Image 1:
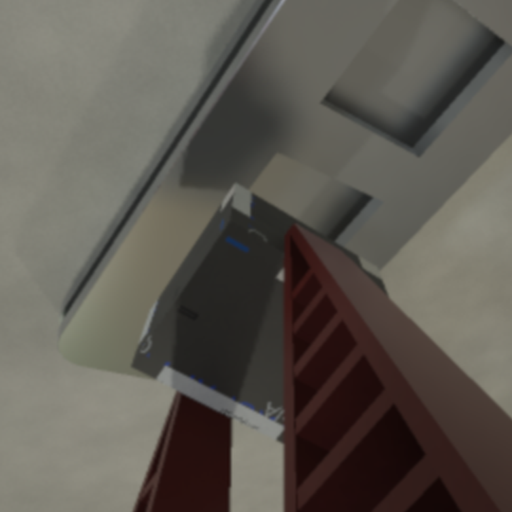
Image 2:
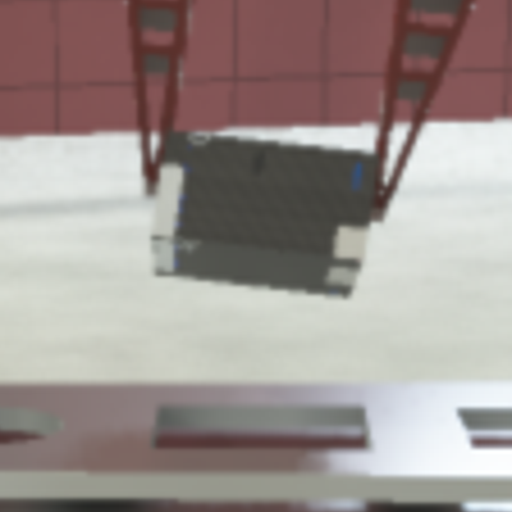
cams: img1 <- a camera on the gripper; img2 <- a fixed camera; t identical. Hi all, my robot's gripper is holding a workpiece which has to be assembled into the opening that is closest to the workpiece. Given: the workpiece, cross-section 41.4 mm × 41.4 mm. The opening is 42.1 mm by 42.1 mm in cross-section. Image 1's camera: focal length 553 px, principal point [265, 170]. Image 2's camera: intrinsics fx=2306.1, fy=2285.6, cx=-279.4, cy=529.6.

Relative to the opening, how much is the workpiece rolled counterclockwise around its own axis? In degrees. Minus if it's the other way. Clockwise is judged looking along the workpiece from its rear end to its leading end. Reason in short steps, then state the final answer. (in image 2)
Across its leading end, its midline runs from [152, 255] to [356, 280]
Matched to the opening, that would run from [152, 255] to [356, 280]
So it's rolled about 0°
So: 0
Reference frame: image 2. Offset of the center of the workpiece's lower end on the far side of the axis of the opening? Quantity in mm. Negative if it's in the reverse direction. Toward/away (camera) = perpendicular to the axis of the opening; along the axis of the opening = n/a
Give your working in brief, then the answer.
Image 2: leading end at [253, 267], opening at [260, 426]
Image 1: leading end at [262, 289], opening at [292, 228]
Let g be the gap along the axis, d the offset away from image 2's camera, and s the offset to the right in image 2
s ≈ -1.9 mm
In image 2 it looks 32.9 mm out along the axis: 0.98 g + 0.21 d = 32.9
In image 1 it looks 11.5 mm out along the axis: 0.7 g - 0.56 d - 0.44 s = 11.5
Solving: g = 29.7 mm, d = 18.1 mm
So: 18.1
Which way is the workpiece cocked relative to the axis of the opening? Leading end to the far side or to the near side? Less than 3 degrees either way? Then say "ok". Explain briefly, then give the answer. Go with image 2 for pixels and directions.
If it were straight, the workpiece would be seen about 81° from end-on
It's seen about 101° from end-on
Its rear end leans 101 - 81 = 20° to the far side, so its leading end points to the near side
So: Near side
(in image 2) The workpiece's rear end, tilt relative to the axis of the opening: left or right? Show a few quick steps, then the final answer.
Leading end at [253, 267]
20 mm back along its center line: [267, 173]
If it were straight, that would be at [254, 171]
The difference has a component of 12.9 px right
At about 5.01 px/mm, that's 12.9 / 5.01 = 2.6 mm
Its rear end leans asin(2.6 / 20) = 7° that way, so its leading end points left
So: Right
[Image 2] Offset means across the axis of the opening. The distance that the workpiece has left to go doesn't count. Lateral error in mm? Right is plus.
-1.9 mm
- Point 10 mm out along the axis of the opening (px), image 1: [301, 250]
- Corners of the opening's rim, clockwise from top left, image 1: [277, 152], [384, 202], [305, 289], [199, 255]
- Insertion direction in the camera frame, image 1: [-0.21, -0.58, 0.79]
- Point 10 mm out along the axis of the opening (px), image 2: [261, 377]
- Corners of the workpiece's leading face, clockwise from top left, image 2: [150, 235], [364, 260], [349, 298], [153, 274]
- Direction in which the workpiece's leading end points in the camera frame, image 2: [-0.16, 0.99, -0.05]
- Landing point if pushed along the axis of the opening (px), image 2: [251, 407]
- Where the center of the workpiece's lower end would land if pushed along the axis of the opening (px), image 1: [241, 213]
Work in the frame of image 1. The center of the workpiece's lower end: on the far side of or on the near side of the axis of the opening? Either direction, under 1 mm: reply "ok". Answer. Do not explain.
Near side
